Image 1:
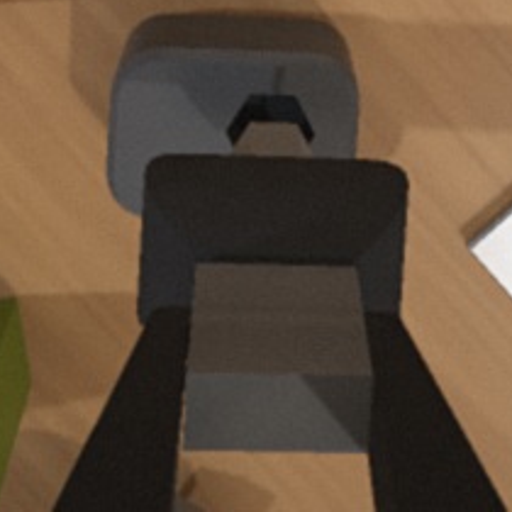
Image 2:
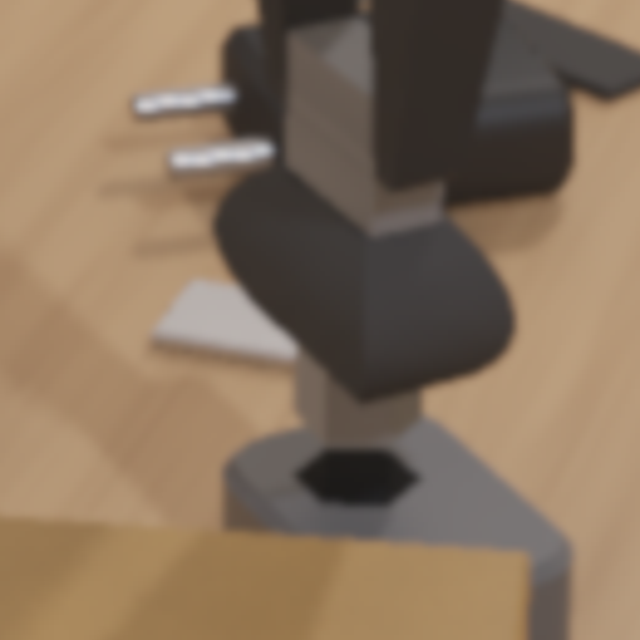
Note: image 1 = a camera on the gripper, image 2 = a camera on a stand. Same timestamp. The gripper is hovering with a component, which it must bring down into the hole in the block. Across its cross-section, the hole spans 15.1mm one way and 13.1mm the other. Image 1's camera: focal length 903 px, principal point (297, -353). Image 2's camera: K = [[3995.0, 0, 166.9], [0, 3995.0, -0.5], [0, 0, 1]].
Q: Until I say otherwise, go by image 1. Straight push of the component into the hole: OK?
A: Yes. It's lined up and straight, so slide it straight in.
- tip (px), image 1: (271, 160)
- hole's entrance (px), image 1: (270, 133)
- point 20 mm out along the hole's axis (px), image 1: (272, 212)
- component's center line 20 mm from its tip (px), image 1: (273, 249)
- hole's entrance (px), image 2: (357, 476)
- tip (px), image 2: (358, 419)
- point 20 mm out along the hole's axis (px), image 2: (360, 322)
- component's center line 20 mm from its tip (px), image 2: (361, 262)
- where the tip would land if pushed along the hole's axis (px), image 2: (357, 476)
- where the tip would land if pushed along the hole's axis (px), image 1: (270, 133)
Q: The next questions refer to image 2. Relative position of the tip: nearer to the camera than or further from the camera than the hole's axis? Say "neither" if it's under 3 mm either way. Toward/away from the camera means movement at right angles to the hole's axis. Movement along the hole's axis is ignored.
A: neither
